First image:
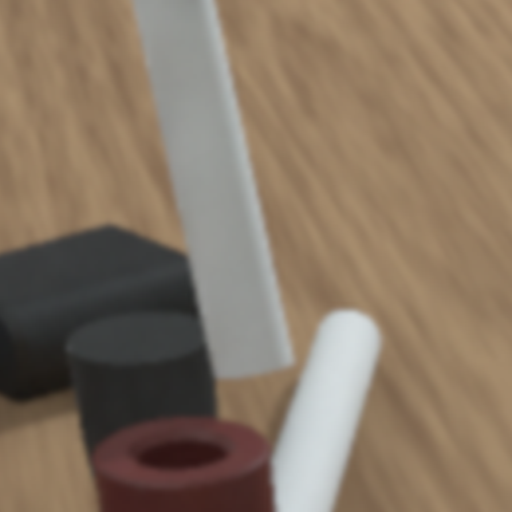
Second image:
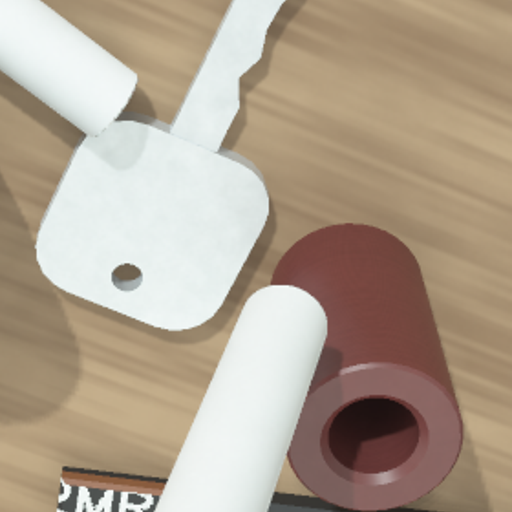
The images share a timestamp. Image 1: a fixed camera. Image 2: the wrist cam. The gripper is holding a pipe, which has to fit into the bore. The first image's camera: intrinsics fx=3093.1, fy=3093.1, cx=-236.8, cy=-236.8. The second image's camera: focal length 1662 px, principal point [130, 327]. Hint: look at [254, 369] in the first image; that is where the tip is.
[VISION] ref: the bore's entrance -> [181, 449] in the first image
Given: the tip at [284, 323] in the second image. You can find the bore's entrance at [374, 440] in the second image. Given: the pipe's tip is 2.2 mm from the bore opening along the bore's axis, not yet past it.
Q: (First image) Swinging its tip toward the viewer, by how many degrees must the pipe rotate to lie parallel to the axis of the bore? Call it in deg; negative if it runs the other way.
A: -12

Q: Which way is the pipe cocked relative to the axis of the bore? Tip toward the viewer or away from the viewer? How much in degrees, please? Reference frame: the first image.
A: Toward, 12 degrees

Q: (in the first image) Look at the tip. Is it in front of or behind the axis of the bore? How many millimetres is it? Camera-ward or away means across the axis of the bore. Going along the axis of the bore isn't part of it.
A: Behind, 17.0 mm

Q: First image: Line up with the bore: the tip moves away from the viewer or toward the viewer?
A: Toward
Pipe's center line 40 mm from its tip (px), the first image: [178, 28]
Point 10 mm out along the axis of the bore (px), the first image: [172, 362]
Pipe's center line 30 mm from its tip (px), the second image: [221, 485]
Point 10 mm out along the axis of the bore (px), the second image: [384, 493]
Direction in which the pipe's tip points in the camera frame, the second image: [0.26, -0.48, 0.84]
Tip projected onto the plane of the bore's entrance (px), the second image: [282, 313]
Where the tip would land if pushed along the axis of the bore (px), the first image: [256, 387]

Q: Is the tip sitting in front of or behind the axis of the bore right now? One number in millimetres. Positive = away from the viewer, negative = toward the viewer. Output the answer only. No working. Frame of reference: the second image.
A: -17.7

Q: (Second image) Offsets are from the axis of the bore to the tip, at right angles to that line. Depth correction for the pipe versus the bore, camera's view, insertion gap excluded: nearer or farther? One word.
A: farther
